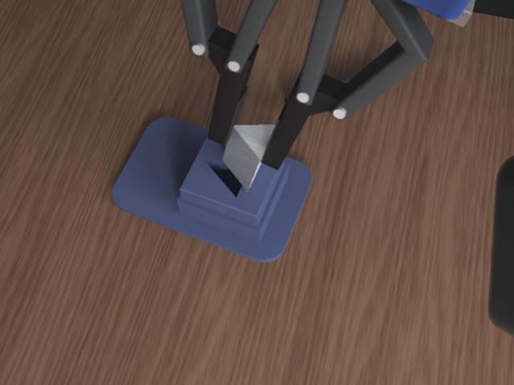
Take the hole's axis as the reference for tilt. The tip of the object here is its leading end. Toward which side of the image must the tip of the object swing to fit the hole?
Right

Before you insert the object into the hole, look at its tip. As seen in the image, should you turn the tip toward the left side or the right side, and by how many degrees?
The right side, 11 degrees

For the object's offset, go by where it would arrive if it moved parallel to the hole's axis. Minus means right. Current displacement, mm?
-6 mm

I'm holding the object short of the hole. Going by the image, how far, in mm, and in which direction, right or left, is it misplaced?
6 mm, right

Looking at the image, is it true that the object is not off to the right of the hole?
No
